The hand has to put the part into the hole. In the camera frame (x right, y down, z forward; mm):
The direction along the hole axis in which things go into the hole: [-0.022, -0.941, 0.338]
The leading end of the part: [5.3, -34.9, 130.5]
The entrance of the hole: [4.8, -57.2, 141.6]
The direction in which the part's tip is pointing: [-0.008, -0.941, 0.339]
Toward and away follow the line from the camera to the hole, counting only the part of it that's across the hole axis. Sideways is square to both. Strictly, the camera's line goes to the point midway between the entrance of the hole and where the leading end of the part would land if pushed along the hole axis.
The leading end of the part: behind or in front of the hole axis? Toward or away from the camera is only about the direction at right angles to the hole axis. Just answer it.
in front
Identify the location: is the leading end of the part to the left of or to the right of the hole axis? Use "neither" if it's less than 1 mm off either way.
neither
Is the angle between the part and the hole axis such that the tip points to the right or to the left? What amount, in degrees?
right, 0.8 deg
